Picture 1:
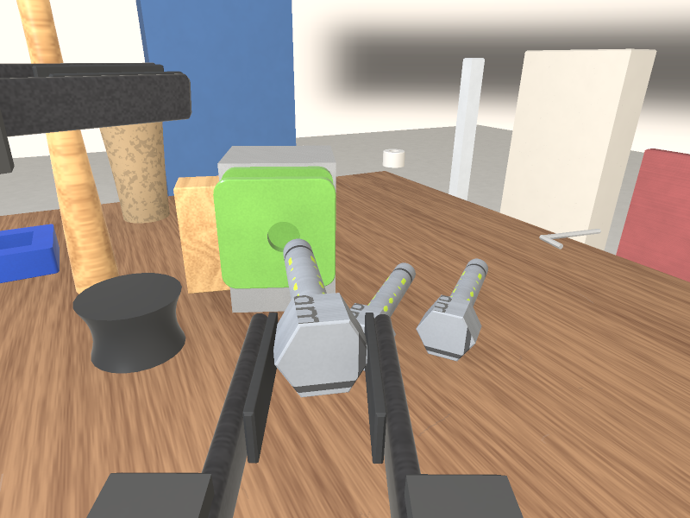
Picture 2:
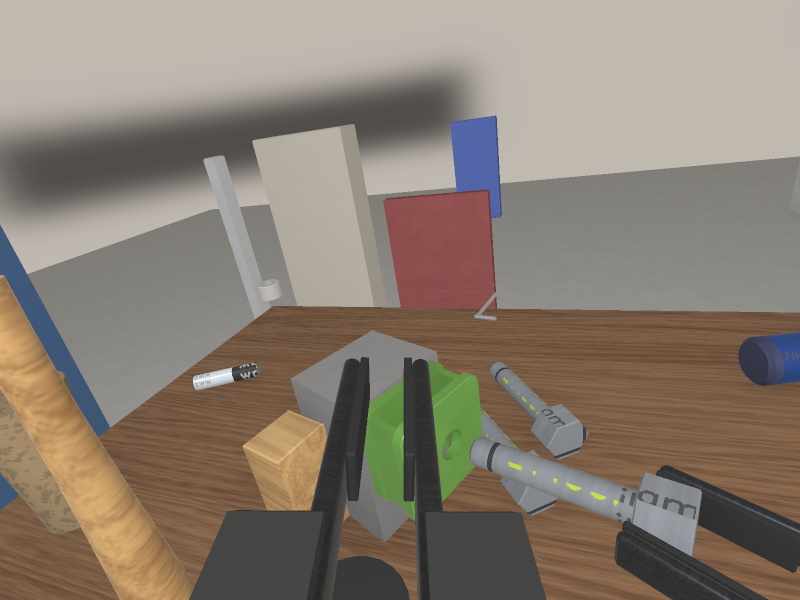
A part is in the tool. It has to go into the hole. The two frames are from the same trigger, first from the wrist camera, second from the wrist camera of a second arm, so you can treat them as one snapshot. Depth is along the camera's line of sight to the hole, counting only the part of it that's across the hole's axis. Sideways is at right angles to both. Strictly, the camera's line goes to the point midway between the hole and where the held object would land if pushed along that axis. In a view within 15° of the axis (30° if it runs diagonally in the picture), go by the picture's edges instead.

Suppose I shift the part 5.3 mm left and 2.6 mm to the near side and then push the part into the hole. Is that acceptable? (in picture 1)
No. Tilt the part's back end 5.7° left and 2.3° to the far side, pivoting on its tip. Then make that move, and slide it straight in.

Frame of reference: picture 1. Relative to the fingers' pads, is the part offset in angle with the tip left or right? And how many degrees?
left, 9.9°
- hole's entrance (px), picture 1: (283, 237)
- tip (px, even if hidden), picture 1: (297, 251)
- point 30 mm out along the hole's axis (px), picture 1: (279, 271)
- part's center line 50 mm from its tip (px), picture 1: (314, 319)
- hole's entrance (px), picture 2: (452, 444)
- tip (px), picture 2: (475, 449)
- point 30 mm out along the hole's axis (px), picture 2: (525, 481)
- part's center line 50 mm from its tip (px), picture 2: (621, 503)
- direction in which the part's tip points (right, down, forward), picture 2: [-0.78, -0.12, 0.61]
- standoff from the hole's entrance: 6.4 mm
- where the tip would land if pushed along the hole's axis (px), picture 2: (461, 443)
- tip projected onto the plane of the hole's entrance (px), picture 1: (297, 244)

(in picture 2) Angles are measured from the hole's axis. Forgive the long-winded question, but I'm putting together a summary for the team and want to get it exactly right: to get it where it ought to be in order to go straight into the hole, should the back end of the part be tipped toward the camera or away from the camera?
Toward

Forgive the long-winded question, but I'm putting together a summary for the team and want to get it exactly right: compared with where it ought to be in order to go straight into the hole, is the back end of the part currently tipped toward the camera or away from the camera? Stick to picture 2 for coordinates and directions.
Away
